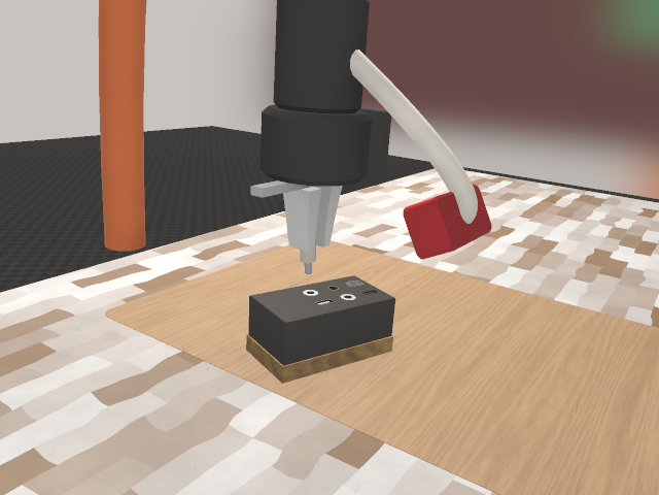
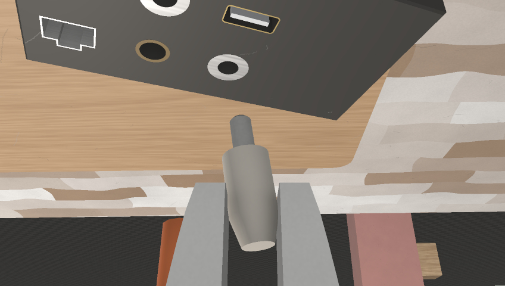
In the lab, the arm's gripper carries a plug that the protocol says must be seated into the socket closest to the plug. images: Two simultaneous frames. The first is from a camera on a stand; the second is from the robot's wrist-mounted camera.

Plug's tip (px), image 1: (308, 273)
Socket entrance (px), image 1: (310, 292)
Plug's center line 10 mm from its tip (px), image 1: (308, 261)
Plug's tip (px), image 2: (239, 118)
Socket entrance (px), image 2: (228, 67)
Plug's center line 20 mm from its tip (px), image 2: (250, 189)
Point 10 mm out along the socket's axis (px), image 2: (227, 97)
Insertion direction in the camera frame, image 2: [0.00, -0.88, 0.47]
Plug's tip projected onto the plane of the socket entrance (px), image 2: (240, 68)
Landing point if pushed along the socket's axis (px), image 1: (307, 293)
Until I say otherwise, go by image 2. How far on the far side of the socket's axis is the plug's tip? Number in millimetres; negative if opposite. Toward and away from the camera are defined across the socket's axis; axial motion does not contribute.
0
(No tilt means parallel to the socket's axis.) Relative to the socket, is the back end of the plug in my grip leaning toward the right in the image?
Yes
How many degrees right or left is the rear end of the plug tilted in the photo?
8° right.
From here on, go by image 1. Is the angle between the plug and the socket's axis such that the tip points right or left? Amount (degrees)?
4° right
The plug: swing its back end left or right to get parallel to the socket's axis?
Right
